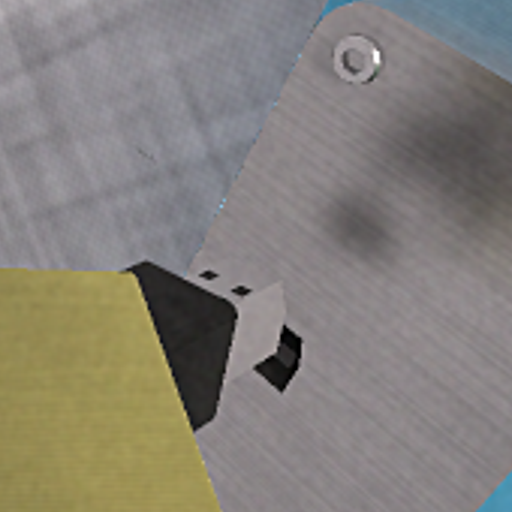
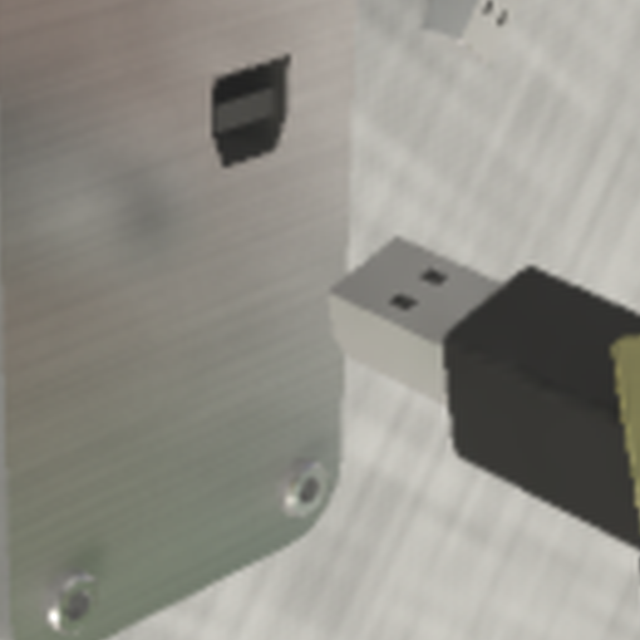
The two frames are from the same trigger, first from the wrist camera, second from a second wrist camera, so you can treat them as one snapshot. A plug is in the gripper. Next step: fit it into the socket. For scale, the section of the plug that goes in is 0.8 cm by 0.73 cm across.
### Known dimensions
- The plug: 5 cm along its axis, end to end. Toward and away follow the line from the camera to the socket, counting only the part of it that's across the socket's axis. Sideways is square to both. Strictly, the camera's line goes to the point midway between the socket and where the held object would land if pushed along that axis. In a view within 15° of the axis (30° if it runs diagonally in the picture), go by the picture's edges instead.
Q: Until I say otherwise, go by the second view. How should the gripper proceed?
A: Swing the plug's back end 3 degrees toward the top of the picture and 3 degrees to the near side, pivoting on its tip. Roll it 17 degrees clockwise, as seen from its back end. Move the plug 10 mm toward the top of the picture and 6 mm to the near side. Then slide it straight in.
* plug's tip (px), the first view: (248, 300)
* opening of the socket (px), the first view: (265, 344)
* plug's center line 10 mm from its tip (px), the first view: (192, 331)
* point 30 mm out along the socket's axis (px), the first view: (95, 466)
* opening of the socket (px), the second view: (251, 113)
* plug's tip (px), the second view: (364, 299)
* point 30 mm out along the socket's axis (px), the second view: (564, 221)
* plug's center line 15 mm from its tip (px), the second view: (522, 375)
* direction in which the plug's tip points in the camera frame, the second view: [-0.72, -0.33, 0.61]
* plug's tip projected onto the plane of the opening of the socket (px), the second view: (255, 256)
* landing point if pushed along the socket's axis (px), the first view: (307, 262)
